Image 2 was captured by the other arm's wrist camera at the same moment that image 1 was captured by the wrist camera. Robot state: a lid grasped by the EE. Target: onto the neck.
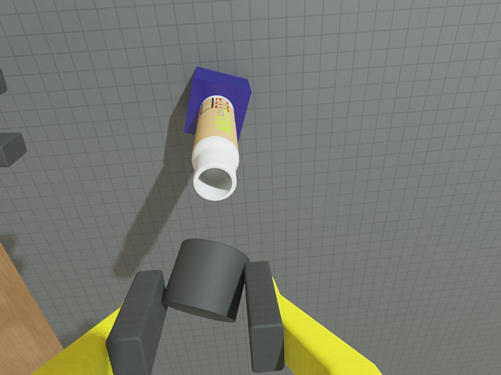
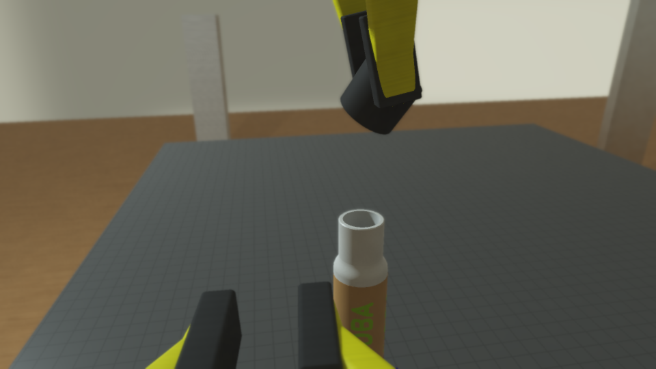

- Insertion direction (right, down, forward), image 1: [-0.08, -0.52, 0.85]
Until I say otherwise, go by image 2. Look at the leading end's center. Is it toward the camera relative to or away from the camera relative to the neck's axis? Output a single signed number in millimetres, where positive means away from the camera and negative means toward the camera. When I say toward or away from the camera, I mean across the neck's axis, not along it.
1
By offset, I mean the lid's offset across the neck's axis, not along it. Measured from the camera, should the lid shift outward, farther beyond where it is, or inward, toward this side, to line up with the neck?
Inward
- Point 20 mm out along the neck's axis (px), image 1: (214, 206)
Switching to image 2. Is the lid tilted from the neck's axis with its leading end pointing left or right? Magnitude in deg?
32 degrees left
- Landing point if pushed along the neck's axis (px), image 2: (363, 217)
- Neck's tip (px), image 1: (214, 183)
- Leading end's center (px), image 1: (215, 252)
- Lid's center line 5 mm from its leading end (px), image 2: (372, 105)
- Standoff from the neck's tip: 48 mm
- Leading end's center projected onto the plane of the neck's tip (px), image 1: (216, 185)
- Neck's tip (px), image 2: (361, 218)
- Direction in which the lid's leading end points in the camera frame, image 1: [0.22, -0.86, 0.47]
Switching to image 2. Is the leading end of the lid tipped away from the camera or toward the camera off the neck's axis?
Away
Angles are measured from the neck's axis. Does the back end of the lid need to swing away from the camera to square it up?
Yes
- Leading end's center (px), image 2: (365, 114)
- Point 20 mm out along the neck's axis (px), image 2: (362, 178)
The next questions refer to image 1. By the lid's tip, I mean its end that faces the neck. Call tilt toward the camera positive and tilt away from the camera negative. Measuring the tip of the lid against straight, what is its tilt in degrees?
+32°
